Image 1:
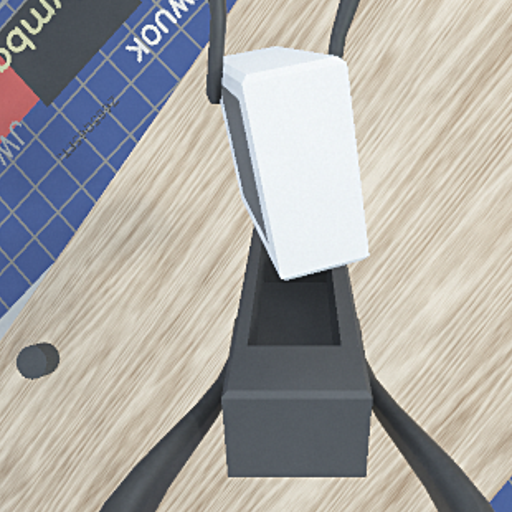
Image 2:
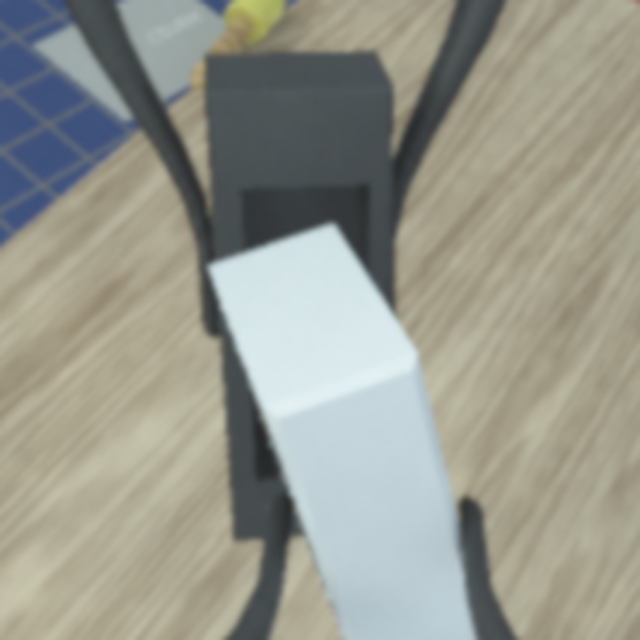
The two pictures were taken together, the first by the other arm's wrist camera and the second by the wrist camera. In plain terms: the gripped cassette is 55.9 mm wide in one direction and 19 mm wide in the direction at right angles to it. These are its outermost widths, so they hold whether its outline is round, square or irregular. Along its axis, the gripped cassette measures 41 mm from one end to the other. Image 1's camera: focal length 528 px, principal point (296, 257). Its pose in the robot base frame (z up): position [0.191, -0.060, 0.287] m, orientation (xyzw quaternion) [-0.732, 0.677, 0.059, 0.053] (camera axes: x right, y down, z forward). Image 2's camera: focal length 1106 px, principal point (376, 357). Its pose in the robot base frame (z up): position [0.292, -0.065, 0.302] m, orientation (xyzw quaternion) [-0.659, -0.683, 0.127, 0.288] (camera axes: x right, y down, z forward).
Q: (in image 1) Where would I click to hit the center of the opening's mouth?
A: (294, 282)
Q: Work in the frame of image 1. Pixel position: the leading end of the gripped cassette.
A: (294, 226)
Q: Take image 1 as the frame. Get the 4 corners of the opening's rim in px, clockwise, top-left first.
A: (262, 237), (327, 237), (341, 346), (247, 346)
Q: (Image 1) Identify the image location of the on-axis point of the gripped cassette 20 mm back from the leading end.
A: (281, 149)
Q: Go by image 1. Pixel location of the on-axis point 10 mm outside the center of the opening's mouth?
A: (294, 248)
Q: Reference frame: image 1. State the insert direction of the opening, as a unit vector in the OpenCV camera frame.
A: [0.00, 0.90, 0.45]
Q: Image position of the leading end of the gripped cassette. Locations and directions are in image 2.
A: (316, 391)
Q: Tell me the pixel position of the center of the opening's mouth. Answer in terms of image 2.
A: (308, 343)
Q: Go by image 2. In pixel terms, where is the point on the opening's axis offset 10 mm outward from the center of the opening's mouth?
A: (313, 372)
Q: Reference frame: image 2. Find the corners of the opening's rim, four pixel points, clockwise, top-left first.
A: (240, 188), (370, 184), (366, 474), (255, 481)
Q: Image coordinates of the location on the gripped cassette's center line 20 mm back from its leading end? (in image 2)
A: (350, 462)
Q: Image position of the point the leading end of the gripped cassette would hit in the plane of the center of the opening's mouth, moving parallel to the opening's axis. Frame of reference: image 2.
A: (308, 342)
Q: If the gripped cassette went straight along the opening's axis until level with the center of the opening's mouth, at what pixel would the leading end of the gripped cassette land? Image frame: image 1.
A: (295, 282)
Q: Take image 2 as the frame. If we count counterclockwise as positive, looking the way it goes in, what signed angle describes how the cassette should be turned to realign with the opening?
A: -13.9°
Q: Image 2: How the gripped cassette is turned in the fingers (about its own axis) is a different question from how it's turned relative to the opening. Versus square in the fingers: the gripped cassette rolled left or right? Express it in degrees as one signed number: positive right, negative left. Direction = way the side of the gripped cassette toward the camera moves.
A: -13.8
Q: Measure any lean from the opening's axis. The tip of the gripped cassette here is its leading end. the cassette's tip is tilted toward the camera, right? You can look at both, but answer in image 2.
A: yes
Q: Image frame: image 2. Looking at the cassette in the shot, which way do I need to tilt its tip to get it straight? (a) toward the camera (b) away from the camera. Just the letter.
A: b
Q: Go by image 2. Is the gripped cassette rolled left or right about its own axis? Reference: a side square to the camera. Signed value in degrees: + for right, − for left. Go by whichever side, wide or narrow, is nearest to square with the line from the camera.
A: 6.4
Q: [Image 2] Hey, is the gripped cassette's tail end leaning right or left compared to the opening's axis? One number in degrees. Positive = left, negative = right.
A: -9.2
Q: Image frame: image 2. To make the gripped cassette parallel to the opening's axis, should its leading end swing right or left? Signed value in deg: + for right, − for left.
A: 9.2
